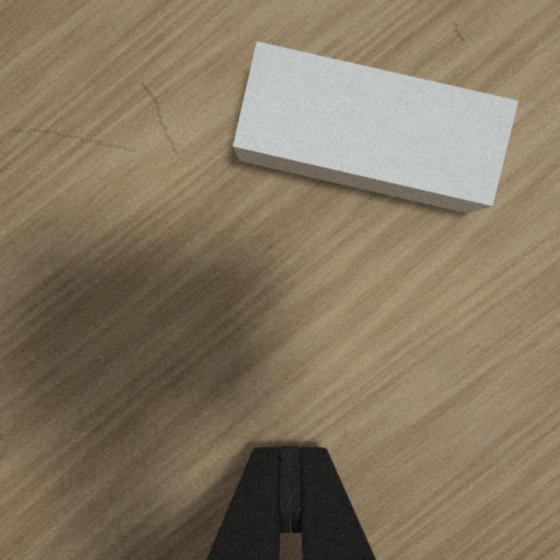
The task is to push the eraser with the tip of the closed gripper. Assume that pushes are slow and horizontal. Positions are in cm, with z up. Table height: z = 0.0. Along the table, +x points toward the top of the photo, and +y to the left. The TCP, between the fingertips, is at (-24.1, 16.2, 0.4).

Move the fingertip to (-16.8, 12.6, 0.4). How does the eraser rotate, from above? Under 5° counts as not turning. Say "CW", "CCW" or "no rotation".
CCW
